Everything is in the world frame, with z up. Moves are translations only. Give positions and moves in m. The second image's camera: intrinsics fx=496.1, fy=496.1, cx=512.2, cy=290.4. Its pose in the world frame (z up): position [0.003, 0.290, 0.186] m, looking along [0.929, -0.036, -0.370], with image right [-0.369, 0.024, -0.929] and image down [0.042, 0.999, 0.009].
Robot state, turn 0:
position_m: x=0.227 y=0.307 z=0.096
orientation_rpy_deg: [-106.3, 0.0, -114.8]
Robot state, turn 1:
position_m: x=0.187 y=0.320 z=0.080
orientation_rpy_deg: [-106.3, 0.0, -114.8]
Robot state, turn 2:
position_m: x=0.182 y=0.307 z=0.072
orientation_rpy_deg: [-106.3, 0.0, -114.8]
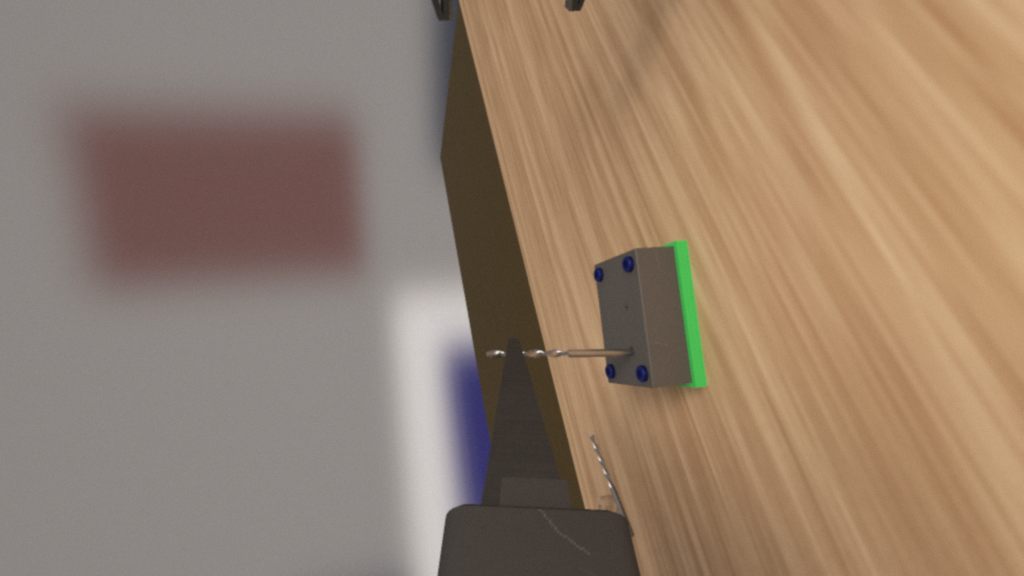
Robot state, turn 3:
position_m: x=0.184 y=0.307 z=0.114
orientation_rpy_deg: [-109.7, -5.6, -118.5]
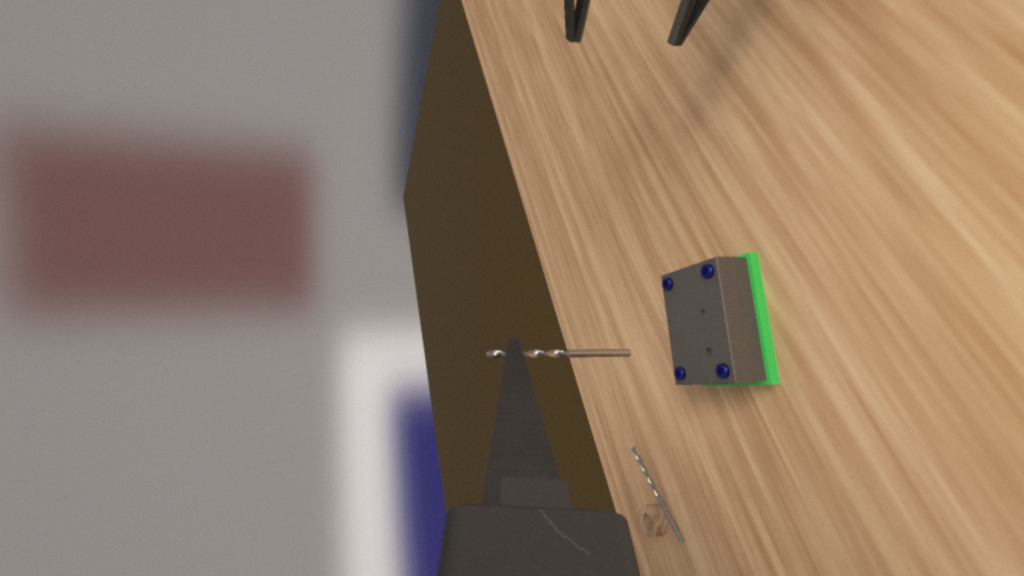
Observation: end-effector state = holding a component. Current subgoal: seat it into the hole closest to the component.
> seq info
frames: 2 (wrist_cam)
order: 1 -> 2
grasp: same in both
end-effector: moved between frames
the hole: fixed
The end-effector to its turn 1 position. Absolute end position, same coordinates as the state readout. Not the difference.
x=0.187 y=0.320 z=0.080
